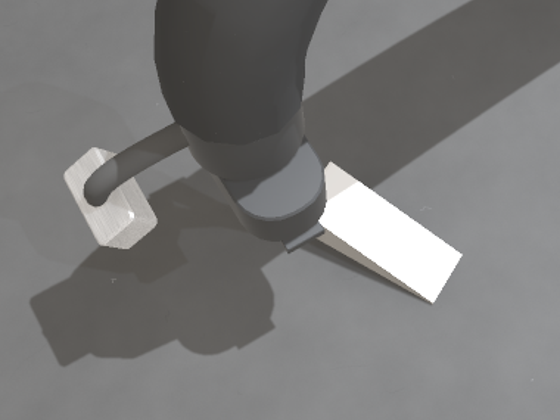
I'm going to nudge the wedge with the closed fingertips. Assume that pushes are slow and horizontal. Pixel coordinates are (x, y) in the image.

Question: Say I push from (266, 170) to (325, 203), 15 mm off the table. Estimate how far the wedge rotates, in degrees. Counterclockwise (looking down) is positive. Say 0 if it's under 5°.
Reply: 0
